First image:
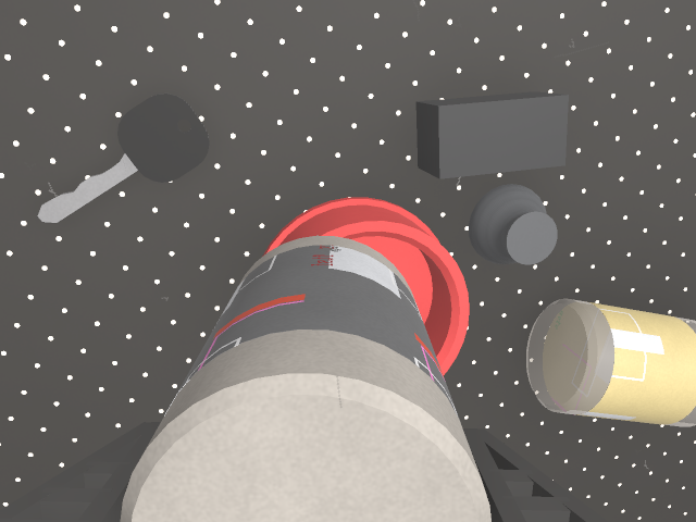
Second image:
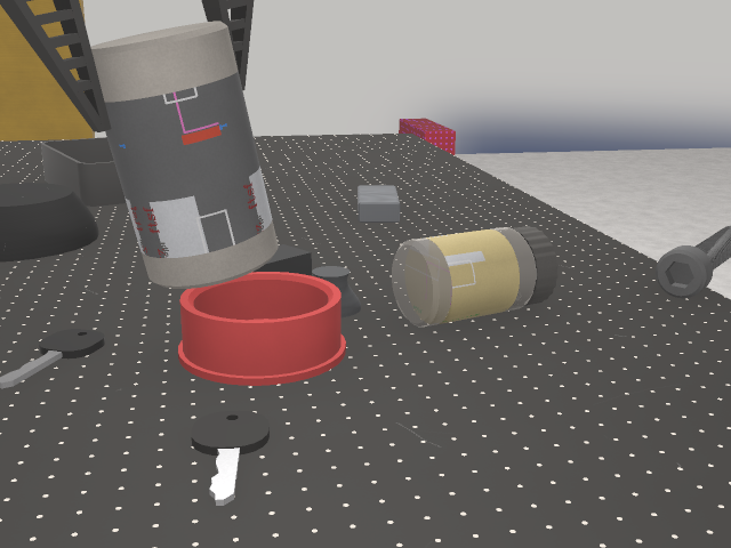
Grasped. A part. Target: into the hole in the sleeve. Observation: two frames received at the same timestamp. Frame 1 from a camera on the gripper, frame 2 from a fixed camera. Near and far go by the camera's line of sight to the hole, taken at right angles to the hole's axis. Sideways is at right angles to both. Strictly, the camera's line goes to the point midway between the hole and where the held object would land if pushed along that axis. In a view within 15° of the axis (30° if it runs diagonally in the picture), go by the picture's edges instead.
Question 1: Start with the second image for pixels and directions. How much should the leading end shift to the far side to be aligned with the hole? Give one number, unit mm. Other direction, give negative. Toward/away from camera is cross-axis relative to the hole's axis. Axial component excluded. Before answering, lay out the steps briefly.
The second image: leading end at (215, 263), hole at (261, 295)
The first image: leading end at (324, 325), hole at (370, 323)
Let g be the gap along the axis, d the offset away from the second image's camera, and s the offset to the right in the second image
s ≈ -17.8 mm
In the second image it looks 13.0 mm out along the axis: 0.95 g + 0.32 d + 0.01 s = 13.0
In the first image it looks -11.2 mm across the axis (right is positive): 0.88 d + 0.48 s = -11.2
Solving: g = 14.9 mm, d = -3.0 mm
Answer: 3.0
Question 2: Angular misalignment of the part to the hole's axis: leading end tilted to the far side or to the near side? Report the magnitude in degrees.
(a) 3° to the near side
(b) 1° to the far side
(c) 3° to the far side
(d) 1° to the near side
c
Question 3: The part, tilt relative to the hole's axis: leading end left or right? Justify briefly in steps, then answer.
Leading end at (215, 263)
50 mm back along its center line: (182, 140)
If it were straight, that would be at (209, 136)
The difference has a component of 26.4 px left
At about 2.73 px/mm, that's 26.4 / 2.73 = 9.7 mm
Its tail end leans asin(9.7 / 50) = 11° that way, so its leading end points right
Answer: right
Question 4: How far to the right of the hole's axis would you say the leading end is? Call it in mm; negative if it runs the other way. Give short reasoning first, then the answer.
Leading end at (215, 263), hole at (261, 295)
Gap along the axis ≈ 14.9 mm
Pushed straight in, it lands at (216, 299)
Its miss has a component of 44.9 px left
Scale that way ≈ 2.51 px/mm
Offset = 44.9 / 2.51 = 17.9 mm
Answer: -17.9
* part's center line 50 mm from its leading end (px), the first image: (317, 415)
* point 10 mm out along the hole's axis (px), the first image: (378, 336)
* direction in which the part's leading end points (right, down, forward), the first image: [-0.01, -0.25, 0.97]
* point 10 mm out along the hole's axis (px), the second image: (260, 271)
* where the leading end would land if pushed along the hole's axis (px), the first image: (316, 305)
